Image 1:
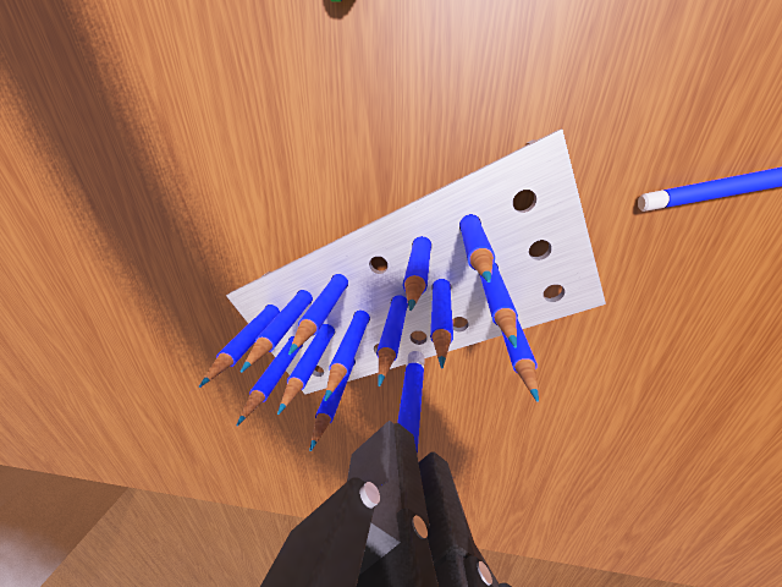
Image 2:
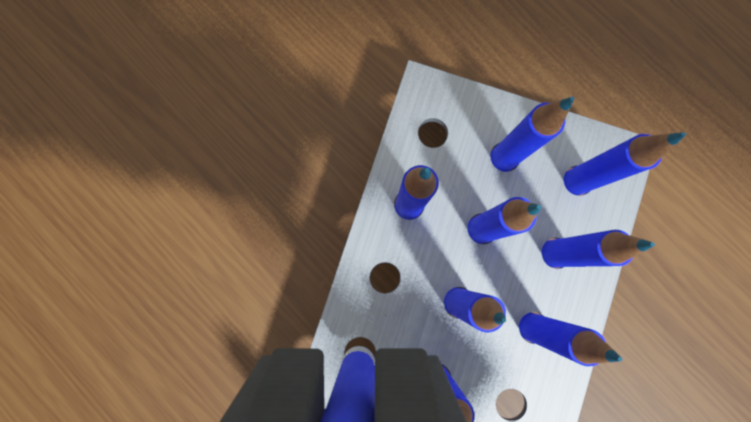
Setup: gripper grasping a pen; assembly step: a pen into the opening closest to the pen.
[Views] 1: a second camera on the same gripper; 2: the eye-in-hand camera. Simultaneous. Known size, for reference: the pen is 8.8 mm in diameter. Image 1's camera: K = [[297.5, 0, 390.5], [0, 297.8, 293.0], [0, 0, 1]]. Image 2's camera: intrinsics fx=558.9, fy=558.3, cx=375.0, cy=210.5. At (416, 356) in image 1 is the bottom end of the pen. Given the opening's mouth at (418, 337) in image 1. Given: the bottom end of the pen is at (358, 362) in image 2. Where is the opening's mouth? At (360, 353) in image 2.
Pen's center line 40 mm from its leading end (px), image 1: (408, 420)
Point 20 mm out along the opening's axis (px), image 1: (416, 360)
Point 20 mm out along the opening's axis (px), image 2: (358, 364)
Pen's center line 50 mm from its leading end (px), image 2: (351, 404)
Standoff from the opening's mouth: 16.6 mm
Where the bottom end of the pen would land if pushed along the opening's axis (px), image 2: (360, 353)
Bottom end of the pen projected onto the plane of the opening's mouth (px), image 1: (418, 337)
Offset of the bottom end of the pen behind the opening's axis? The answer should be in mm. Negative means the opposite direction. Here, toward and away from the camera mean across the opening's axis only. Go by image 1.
-0.1
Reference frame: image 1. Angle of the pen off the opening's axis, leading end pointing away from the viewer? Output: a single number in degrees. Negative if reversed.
0
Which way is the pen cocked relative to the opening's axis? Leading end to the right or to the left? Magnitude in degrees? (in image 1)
0°
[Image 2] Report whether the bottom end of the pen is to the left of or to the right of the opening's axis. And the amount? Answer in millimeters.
Right, 0.1 mm
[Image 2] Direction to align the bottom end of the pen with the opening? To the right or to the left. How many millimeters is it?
Left, 0.1 mm
